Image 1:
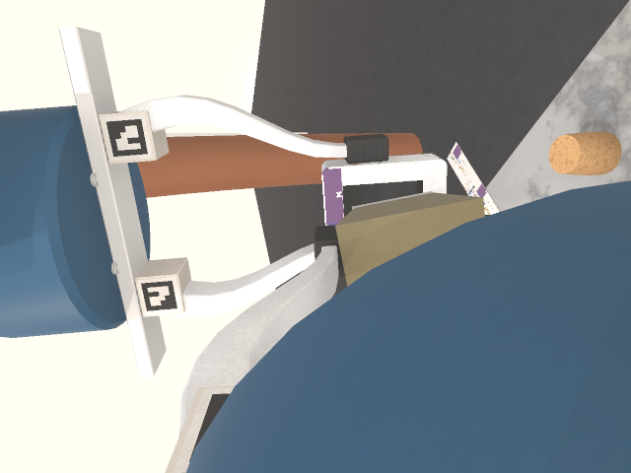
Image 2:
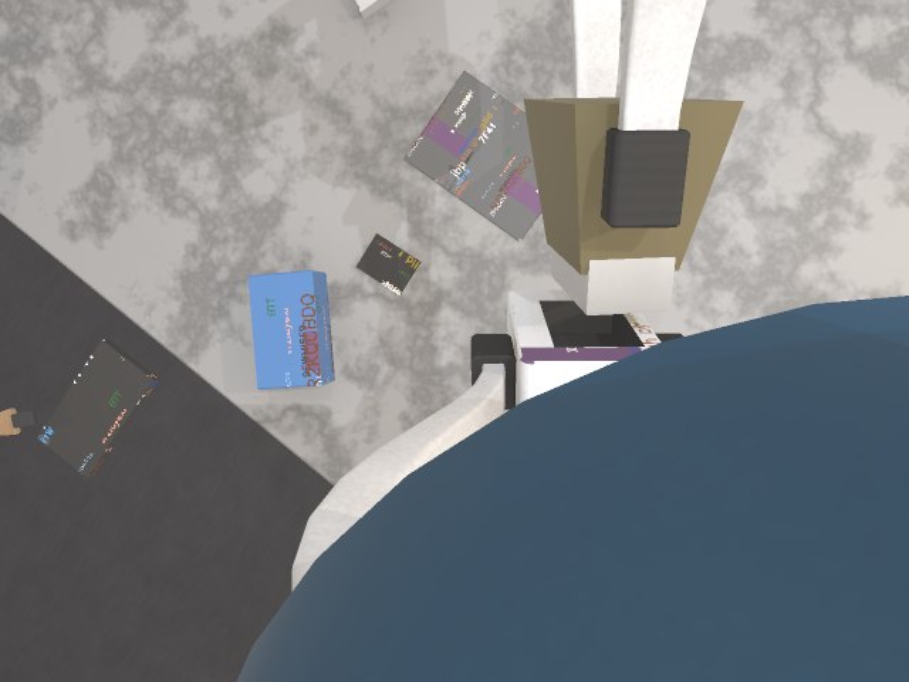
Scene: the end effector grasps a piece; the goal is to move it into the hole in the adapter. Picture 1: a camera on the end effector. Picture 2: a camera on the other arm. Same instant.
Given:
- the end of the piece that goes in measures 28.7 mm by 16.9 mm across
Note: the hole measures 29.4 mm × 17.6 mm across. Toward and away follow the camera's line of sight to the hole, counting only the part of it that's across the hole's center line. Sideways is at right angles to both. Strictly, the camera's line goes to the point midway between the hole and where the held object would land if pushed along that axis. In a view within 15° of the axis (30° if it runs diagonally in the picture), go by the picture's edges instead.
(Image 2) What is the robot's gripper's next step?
Roll the piece 7° clockwise, as seen from its rear end. Shift the piece 3.3 mm left and 4.1 mm toward the camera. Then slide it straight in.
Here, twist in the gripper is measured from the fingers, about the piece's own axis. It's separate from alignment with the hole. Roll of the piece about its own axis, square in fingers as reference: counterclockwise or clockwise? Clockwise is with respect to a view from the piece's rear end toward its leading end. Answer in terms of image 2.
counterclockwise
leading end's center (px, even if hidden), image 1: [394, 220]
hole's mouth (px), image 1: [383, 206]
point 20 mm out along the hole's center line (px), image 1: [390, 222]
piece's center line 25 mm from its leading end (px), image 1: [406, 243]
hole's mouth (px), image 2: [586, 321]
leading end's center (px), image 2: [604, 293]
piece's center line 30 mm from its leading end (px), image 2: [615, 149]
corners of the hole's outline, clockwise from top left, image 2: [538, 300], [613, 300], [645, 346], [554, 347]
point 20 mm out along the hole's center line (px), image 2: [592, 228]
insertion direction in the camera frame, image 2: [0.01, 0.93, 0.36]
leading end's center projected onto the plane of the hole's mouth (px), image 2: [602, 316]
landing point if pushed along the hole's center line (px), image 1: [392, 216]
